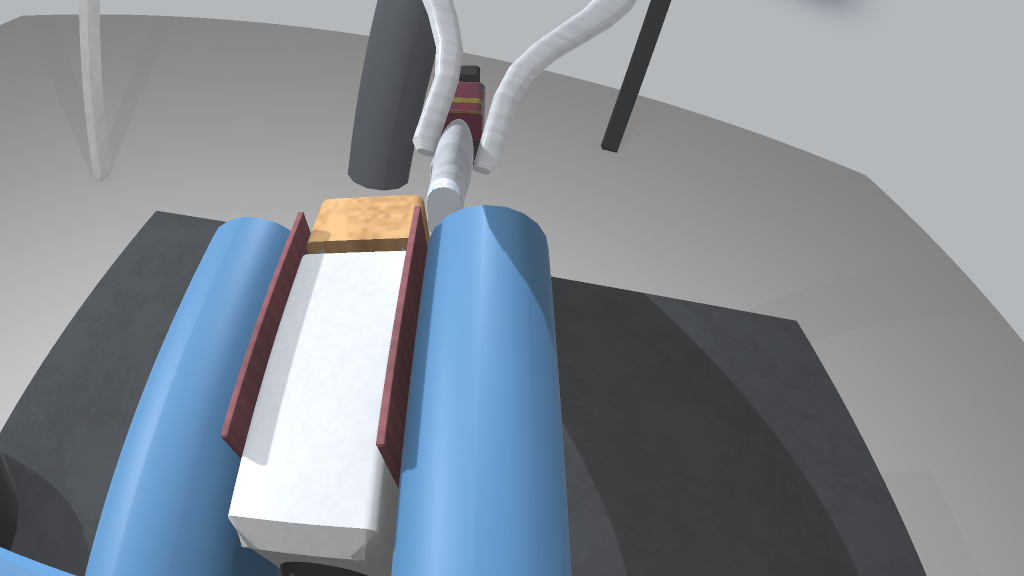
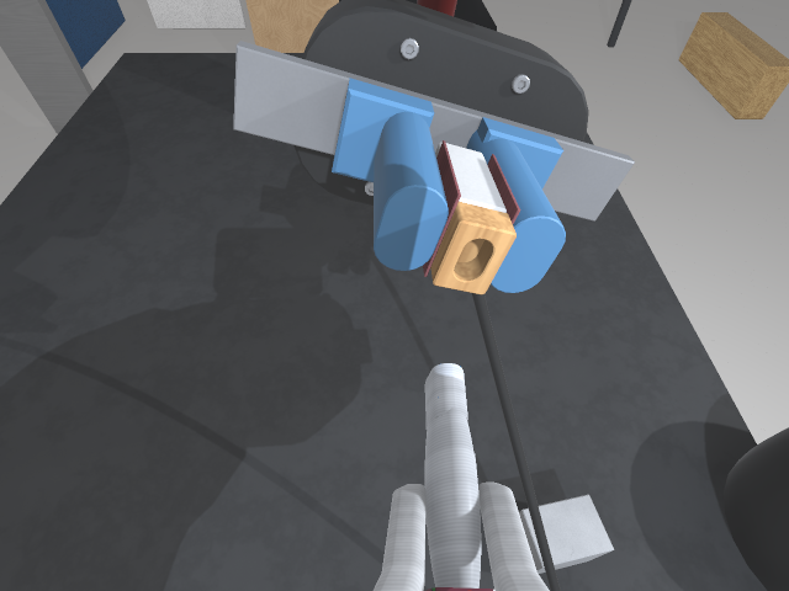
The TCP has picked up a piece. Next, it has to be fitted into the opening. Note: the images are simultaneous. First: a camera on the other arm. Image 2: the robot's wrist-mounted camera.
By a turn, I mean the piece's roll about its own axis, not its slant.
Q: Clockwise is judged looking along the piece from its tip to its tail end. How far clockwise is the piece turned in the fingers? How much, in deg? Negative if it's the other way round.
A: -17

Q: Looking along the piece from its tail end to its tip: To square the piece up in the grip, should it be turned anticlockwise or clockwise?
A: anticlockwise

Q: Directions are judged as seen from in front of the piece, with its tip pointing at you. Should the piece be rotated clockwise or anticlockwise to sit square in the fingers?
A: clockwise

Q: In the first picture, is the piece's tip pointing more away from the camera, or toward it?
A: toward

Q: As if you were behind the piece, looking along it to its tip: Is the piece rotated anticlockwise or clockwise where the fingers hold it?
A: clockwise
